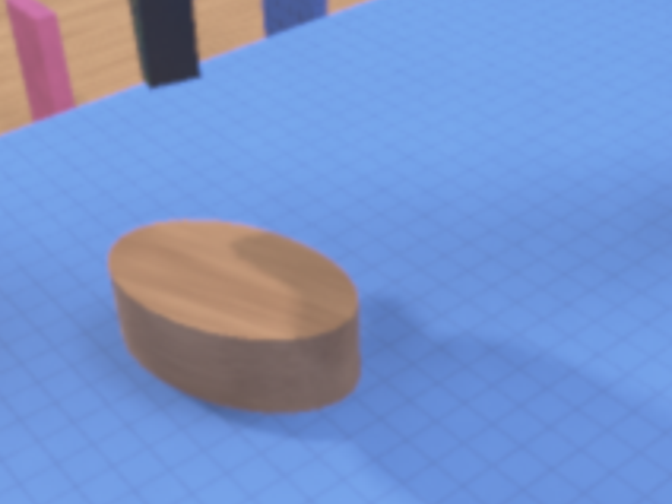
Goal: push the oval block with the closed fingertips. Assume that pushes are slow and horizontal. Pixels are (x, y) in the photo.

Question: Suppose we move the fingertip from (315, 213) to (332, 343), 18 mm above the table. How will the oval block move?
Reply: It slides, and turns clockwise by about 30° (seen from above).

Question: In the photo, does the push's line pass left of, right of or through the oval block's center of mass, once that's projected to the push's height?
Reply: Right of it

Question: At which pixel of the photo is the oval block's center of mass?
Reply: (233, 312)

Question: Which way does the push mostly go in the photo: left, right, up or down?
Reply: down
